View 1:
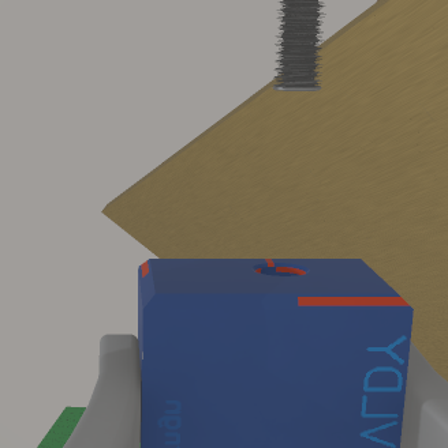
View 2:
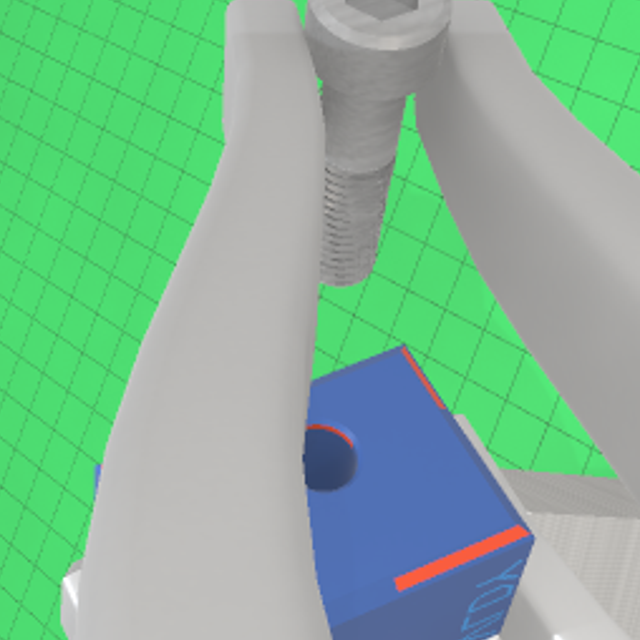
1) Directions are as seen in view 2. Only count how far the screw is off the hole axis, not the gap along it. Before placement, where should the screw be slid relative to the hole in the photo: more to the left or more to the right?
It should be slid more to the right.
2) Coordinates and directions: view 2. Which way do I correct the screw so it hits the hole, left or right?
right
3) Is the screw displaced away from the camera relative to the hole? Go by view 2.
Yes
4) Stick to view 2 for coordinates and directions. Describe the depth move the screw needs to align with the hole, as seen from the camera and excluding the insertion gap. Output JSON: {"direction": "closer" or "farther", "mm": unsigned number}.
{"direction": "closer", "mm": 6.0}
